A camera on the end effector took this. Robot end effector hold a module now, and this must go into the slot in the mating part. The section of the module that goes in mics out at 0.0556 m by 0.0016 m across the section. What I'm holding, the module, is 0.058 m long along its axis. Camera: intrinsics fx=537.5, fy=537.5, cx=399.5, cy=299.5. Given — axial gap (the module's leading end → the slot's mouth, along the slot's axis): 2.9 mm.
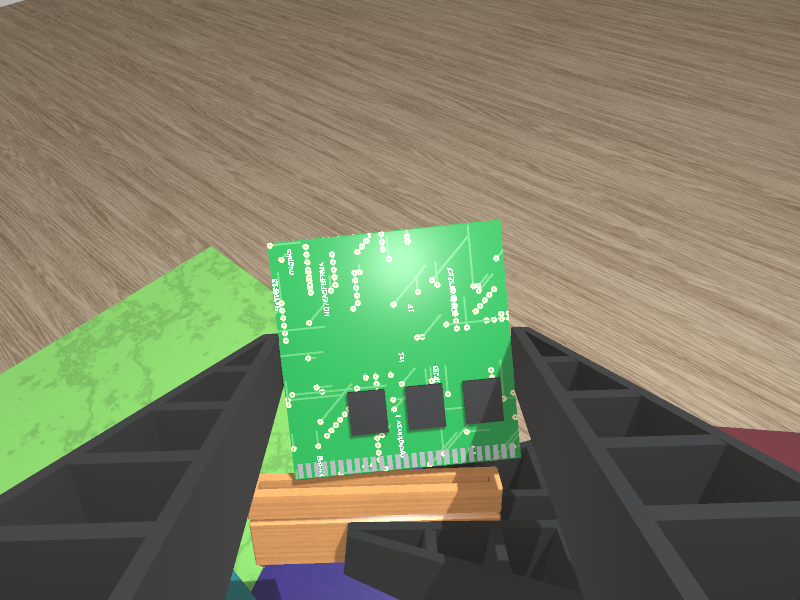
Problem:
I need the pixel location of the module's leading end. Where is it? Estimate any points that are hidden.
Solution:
(407, 468)
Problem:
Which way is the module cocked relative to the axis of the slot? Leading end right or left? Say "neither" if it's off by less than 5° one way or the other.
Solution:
neither
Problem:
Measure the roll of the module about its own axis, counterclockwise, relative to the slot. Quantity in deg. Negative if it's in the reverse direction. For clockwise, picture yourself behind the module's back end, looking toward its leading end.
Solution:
0.0
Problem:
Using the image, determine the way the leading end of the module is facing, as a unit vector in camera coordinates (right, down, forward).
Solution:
[0.10, 0.99, 0.07]
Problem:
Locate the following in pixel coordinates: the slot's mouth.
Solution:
(374, 481)
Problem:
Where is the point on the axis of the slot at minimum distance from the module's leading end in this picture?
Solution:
(373, 472)
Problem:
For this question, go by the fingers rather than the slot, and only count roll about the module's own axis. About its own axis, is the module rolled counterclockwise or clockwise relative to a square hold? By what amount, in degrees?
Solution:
clockwise, 0.7°
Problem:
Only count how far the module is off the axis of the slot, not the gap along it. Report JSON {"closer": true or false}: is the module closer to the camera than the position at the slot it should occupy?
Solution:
{"closer": false}
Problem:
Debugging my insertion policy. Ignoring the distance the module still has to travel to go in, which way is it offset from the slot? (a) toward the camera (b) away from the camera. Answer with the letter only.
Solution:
b
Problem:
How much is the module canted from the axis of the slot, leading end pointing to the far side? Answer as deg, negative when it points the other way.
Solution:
-18.6
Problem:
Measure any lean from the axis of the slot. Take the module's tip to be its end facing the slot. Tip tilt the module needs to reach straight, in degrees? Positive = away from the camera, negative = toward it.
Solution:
+18.6°
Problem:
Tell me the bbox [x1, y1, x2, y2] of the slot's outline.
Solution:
[257, 473, 490, 489]
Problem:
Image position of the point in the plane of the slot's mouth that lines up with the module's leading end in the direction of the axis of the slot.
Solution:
(408, 477)
